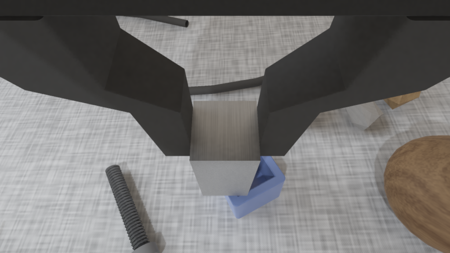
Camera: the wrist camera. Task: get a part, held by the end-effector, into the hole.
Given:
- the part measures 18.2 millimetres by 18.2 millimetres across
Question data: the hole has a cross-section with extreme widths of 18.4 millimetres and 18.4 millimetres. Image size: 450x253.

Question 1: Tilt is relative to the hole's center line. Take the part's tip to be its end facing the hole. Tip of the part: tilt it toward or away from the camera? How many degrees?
Toward, 5°

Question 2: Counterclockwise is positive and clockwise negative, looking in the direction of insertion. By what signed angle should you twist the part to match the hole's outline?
+27°

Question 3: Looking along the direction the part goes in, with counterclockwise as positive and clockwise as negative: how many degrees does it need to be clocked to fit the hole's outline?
27°

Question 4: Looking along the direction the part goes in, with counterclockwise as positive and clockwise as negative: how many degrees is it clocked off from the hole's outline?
-27°

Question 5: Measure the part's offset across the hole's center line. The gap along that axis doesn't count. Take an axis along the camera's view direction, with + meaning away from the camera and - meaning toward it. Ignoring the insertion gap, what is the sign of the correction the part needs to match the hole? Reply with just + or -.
+

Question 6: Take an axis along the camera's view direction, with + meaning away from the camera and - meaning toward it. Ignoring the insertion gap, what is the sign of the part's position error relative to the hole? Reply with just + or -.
-

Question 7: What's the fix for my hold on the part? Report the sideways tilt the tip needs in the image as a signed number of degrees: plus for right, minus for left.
4°

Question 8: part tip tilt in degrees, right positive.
-4

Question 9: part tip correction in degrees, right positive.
4

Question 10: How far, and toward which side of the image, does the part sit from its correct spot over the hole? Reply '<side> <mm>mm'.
left 9.6mm
